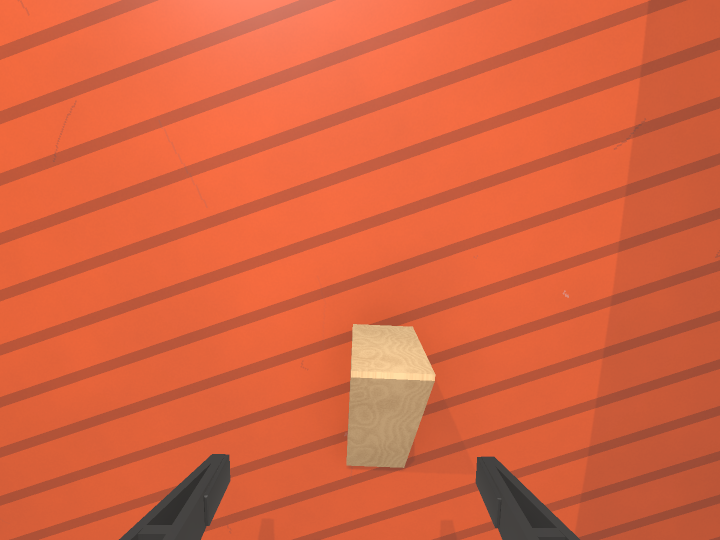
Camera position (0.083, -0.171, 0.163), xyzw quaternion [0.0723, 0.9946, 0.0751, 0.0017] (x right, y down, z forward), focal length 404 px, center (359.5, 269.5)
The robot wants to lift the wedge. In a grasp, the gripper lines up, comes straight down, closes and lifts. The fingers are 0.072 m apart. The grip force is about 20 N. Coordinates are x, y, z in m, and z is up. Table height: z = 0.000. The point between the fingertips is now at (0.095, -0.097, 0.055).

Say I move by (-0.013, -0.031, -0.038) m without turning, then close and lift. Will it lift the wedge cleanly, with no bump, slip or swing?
No.

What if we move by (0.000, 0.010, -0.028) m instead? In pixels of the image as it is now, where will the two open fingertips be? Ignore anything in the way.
(258, 443) and (456, 445)

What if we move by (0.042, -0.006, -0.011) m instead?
(107, 447) and (332, 449)

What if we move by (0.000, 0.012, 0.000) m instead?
(239, 504) and (481, 506)
